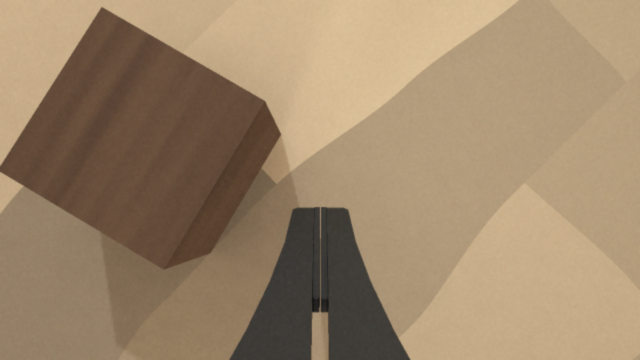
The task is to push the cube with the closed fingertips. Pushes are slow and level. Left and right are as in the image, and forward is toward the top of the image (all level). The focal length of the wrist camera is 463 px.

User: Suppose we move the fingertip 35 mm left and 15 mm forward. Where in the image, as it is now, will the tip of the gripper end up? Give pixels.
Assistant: (201, 162)

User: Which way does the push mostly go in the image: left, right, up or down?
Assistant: left

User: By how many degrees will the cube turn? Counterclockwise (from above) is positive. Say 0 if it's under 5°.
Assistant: 0
